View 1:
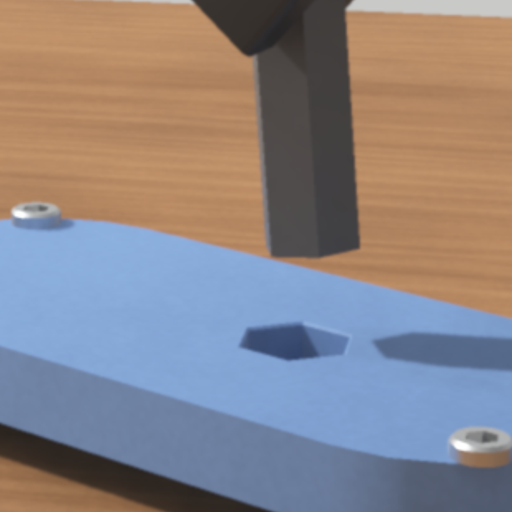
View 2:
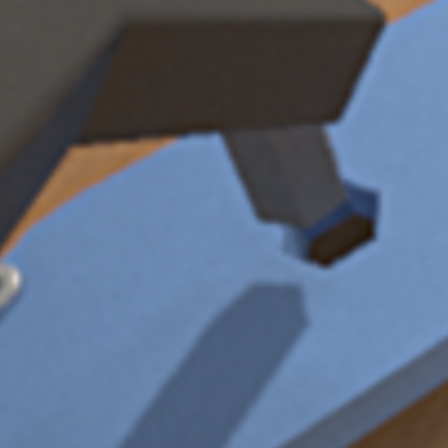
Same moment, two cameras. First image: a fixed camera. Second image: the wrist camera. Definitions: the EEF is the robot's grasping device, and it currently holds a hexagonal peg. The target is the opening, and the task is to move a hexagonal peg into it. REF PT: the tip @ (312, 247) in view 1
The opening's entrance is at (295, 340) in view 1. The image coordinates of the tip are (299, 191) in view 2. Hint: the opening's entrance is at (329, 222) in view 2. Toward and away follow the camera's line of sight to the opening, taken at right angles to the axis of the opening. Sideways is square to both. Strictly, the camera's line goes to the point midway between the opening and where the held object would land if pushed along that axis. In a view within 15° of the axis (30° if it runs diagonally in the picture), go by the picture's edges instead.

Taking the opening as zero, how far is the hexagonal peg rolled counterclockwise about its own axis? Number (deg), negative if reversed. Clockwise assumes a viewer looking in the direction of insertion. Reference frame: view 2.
14
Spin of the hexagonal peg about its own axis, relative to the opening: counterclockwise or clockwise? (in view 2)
counterclockwise
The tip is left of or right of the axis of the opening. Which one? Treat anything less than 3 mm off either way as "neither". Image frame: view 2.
neither
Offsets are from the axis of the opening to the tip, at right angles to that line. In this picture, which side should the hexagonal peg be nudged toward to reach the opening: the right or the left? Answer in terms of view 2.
It should be nudged toward the right.
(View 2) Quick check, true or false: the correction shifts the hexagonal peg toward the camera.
False
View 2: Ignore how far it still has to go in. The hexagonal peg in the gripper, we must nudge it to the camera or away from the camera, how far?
Away from the camera, 1.1 mm.
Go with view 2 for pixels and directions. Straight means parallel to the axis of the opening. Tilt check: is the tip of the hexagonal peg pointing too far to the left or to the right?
left
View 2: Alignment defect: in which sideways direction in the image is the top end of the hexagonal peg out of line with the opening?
Right
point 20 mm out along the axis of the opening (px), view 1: (302, 103)
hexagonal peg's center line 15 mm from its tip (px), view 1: (300, 64)
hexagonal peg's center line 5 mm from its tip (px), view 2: (286, 157)
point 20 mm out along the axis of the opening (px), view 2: (249, 102)
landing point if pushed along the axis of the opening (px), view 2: (328, 234)
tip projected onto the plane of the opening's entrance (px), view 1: (309, 339)
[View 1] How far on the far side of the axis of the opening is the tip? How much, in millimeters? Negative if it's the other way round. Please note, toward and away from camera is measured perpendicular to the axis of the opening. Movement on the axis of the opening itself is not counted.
0.5
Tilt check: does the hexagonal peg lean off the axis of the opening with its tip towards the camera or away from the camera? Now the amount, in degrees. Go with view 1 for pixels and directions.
towards, 4°
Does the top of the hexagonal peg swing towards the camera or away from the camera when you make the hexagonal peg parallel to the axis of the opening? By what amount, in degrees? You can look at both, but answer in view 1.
towards, 4°
